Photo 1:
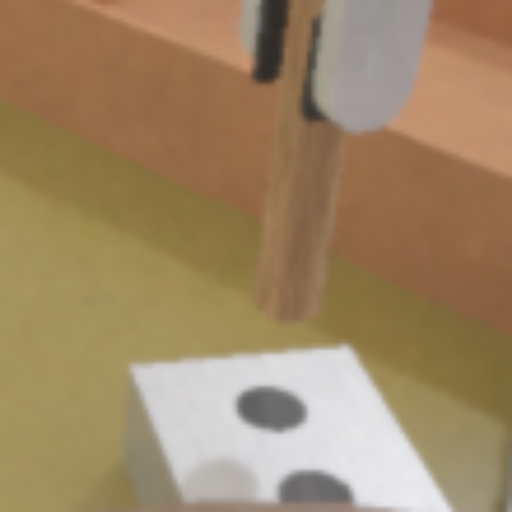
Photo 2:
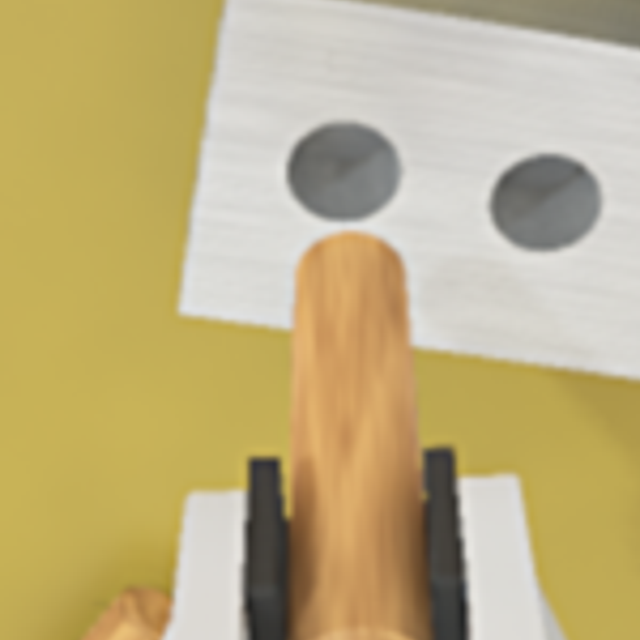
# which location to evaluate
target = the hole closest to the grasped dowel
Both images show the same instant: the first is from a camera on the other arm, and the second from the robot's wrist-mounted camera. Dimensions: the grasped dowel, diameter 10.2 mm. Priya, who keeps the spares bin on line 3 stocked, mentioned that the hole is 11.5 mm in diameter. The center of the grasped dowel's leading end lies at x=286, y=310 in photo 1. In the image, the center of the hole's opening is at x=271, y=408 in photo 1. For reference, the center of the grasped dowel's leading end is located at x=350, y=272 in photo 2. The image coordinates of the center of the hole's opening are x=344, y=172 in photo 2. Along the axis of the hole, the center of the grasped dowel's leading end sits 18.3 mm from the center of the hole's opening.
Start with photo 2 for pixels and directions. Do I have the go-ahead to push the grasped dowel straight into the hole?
Yes. It's lined up and straight, so push it straight in.
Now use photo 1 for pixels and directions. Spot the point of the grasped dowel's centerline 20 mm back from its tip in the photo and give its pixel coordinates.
x=302, y=193
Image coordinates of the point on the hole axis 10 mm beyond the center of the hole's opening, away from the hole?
x=278, y=354
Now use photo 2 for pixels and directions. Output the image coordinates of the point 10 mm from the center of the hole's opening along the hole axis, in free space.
x=345, y=225
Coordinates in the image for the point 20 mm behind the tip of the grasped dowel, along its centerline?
x=354, y=404
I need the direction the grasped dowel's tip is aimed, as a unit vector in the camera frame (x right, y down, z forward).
[0.00, -0.62, 0.78]
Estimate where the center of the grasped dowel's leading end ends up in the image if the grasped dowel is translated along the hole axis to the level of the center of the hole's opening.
x=347, y=172
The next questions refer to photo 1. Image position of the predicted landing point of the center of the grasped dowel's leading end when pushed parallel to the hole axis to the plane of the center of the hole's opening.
x=272, y=409
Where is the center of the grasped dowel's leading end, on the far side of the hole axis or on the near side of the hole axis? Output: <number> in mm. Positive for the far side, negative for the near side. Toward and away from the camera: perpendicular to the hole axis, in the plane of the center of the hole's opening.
0
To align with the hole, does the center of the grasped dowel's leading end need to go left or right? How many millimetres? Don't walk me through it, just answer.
0 mm
